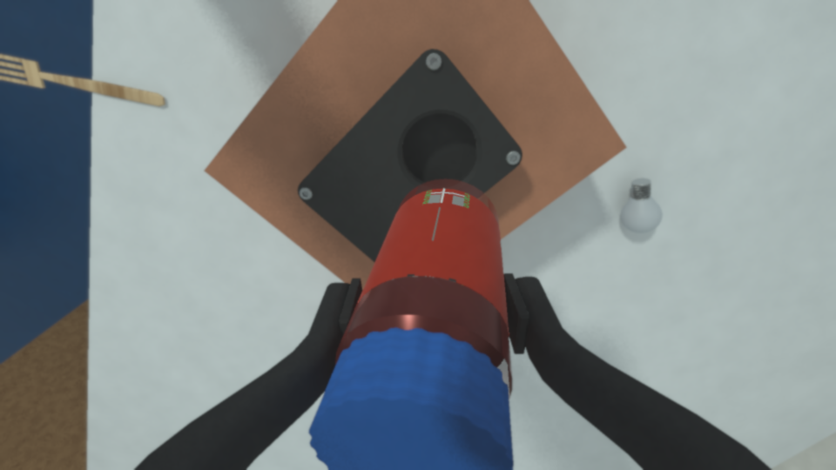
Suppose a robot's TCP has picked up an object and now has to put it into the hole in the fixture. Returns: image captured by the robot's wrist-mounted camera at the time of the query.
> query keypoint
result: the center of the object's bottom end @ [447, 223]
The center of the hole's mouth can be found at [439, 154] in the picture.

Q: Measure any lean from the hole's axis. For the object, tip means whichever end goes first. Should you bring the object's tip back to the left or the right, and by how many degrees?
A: The left, 8.0°

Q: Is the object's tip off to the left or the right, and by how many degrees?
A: The right, 8.0°

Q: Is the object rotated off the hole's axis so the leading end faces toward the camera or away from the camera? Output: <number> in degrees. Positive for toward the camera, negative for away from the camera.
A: 2.6

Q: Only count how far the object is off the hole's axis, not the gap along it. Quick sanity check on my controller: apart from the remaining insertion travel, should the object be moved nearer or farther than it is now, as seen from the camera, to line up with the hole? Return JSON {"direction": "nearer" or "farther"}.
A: {"direction": "nearer"}

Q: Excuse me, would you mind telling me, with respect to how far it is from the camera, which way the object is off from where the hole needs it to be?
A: Too far from the camera
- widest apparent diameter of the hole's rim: 77 px
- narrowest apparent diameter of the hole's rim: 75 px
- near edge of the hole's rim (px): [435, 114]
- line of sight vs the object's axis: 30.3°
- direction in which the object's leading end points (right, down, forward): [0.15, -0.52, 0.84]
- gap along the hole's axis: 62 mm
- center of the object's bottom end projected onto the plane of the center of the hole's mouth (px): [440, 166]
